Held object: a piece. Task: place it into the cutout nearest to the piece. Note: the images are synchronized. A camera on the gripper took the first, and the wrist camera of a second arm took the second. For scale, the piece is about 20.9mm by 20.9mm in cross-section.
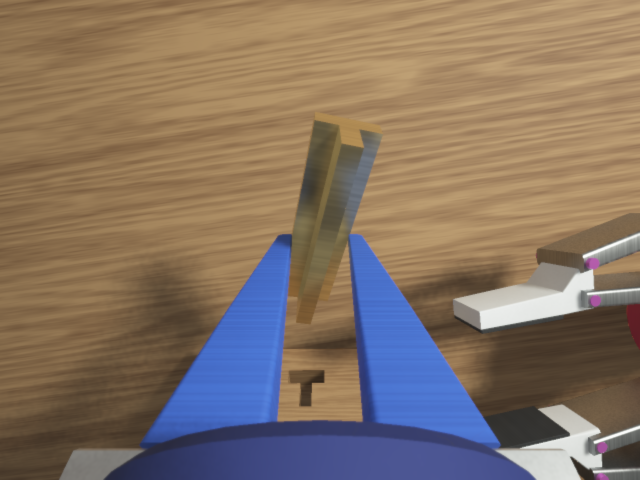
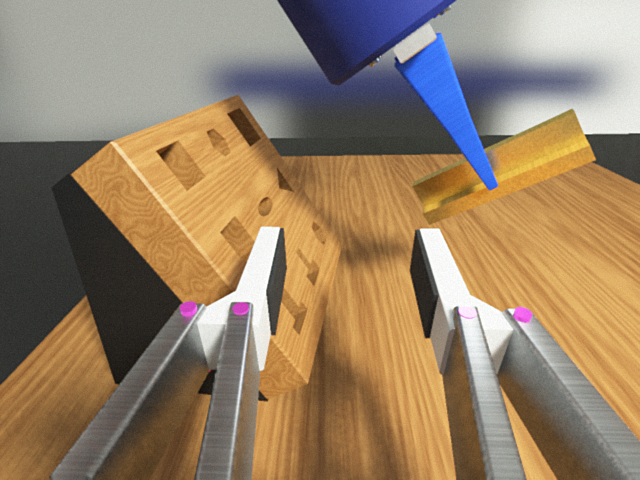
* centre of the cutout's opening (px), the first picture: (305, 387)
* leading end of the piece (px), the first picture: (304, 303)
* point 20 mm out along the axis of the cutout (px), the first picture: (304, 369)
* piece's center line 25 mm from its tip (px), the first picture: (315, 261)
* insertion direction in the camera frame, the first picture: [0.01, 0.78, 0.63]
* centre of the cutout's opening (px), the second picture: (307, 264)
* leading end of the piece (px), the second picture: (422, 200)
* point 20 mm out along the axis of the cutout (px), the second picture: (334, 250)
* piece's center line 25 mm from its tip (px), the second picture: (466, 180)
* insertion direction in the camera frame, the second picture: [-0.82, 0.44, 0.36]
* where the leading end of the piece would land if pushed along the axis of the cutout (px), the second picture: (303, 261)
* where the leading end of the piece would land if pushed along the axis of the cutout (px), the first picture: (309, 392)
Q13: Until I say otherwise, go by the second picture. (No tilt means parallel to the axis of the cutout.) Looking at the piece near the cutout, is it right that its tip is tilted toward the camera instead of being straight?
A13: No
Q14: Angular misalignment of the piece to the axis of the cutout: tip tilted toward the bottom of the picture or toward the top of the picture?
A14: up
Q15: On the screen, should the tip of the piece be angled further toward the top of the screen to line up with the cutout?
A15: No
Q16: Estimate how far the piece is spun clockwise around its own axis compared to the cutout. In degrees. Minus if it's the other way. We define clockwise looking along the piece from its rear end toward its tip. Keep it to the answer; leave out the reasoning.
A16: 0
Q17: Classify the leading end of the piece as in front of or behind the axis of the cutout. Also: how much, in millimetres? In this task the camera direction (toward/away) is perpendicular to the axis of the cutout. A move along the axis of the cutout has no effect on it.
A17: 2.9 mm in front
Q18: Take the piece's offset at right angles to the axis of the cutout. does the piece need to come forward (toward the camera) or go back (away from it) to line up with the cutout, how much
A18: back, 2.9 mm
